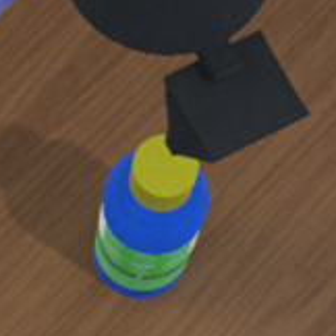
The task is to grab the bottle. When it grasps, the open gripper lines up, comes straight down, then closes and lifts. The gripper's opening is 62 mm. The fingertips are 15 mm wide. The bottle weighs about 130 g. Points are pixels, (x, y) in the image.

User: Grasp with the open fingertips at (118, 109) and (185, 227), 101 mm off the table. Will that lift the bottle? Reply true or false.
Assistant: true
